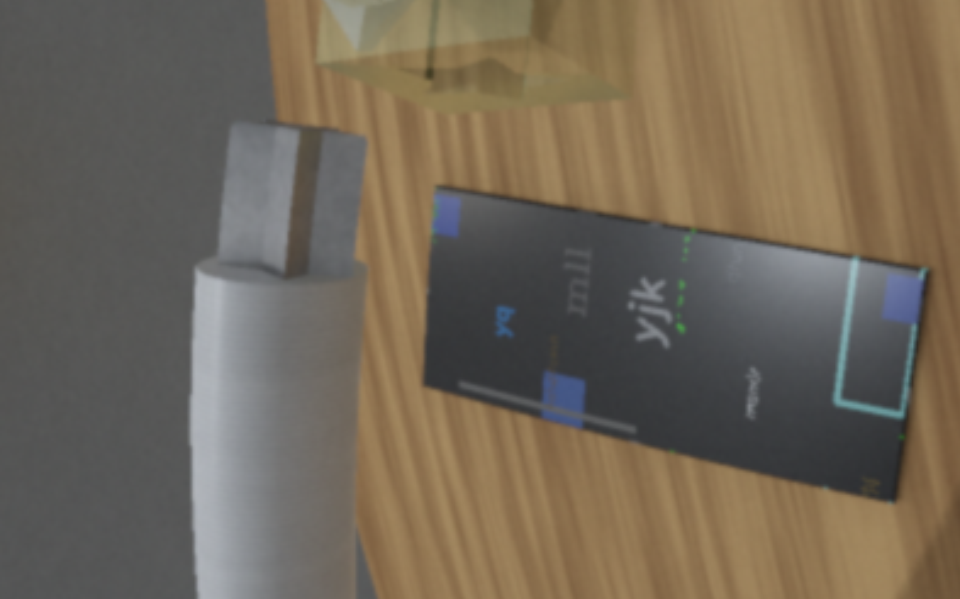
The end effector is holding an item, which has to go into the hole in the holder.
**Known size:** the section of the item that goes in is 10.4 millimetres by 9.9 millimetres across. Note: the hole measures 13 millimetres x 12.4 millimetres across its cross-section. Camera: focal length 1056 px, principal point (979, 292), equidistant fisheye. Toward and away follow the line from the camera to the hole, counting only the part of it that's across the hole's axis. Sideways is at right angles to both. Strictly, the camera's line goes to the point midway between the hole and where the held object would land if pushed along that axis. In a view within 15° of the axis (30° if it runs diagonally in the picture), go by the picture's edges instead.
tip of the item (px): (300, 126)
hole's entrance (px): (481, 80)
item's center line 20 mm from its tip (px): (278, 395)
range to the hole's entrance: 8.0 cm
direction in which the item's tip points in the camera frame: [0.18, -0.98, -0.11]
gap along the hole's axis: 4 mm
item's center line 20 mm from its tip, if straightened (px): (293, 408)
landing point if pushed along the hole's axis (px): (305, 77)
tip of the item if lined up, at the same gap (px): (477, 129)
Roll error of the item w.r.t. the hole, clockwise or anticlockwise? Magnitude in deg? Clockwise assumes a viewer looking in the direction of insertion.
4.3 degrees clockwise
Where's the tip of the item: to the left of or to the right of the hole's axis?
left
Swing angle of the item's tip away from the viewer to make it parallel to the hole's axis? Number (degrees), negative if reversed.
14.0
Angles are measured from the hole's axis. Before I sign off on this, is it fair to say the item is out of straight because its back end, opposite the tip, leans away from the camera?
Yes
